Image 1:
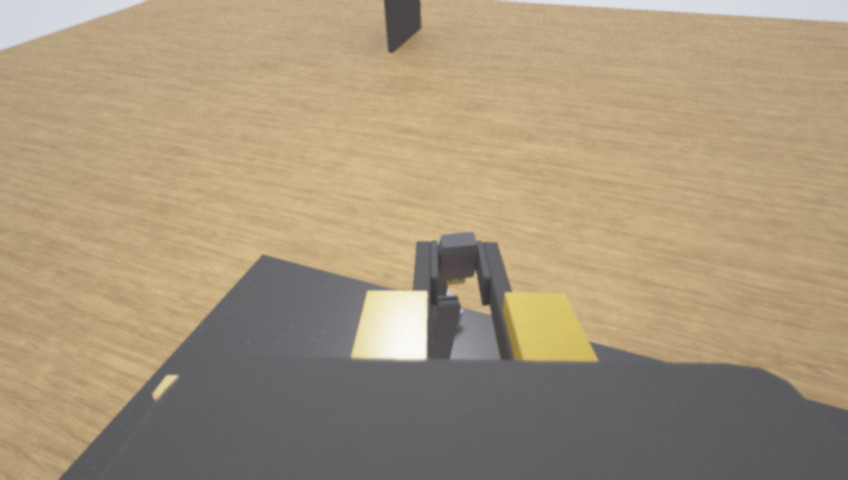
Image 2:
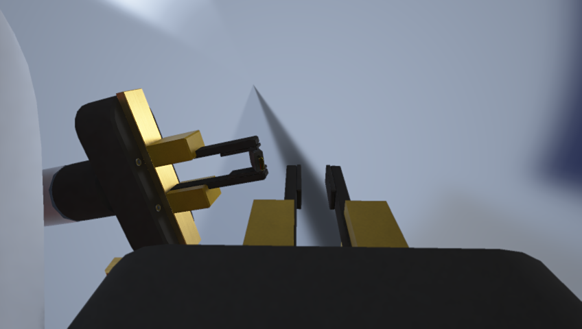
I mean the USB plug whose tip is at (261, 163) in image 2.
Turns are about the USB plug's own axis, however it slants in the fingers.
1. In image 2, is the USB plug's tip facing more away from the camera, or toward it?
Toward
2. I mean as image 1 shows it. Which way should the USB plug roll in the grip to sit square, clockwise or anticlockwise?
Clockwise
